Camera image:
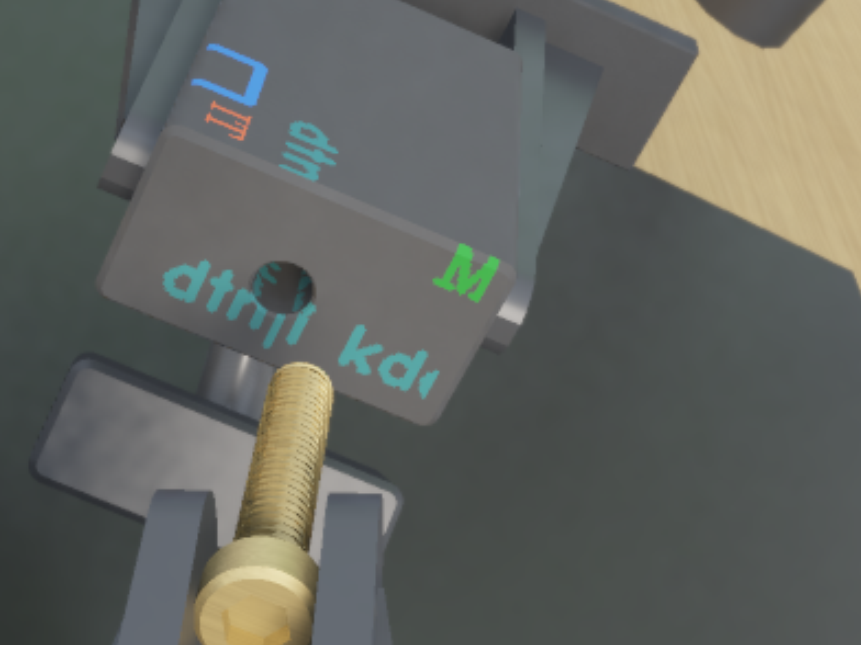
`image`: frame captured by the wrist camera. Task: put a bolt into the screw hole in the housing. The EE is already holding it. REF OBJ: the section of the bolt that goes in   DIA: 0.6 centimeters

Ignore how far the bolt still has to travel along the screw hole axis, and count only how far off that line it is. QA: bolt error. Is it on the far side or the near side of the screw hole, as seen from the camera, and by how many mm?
Near side, 8.3 mm

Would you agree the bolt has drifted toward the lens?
Yes

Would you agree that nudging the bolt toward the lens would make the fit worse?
Yes

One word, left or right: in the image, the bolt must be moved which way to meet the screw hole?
left

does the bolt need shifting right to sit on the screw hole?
no

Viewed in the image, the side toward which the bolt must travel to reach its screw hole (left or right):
Left

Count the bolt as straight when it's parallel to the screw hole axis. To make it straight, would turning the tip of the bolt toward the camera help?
Yes

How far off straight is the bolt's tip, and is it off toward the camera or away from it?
5.2°, away from the camera

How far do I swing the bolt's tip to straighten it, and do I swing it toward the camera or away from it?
5.2°, toward the camera
